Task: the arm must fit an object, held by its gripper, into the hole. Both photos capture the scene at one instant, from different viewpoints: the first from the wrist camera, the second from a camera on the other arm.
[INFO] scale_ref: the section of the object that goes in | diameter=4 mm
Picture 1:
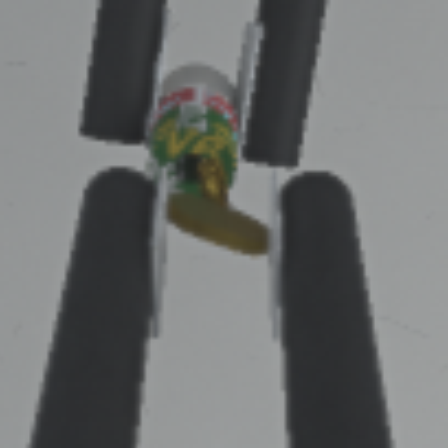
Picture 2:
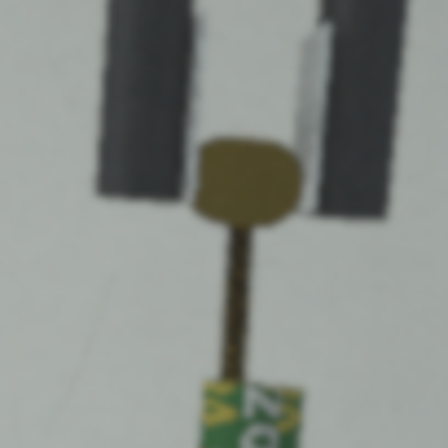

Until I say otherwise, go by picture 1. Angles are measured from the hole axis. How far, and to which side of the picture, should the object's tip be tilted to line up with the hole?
2.5° to the right
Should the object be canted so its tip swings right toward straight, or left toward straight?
Right
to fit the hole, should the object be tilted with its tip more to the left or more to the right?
right
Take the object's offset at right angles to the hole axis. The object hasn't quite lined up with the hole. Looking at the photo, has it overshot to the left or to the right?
It has overshot to the right.
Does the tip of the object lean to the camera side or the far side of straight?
It leans to the far side, by 10.4°.
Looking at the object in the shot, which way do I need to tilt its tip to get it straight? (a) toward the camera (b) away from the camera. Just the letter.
a
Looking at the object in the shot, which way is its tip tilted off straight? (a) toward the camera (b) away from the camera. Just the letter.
b
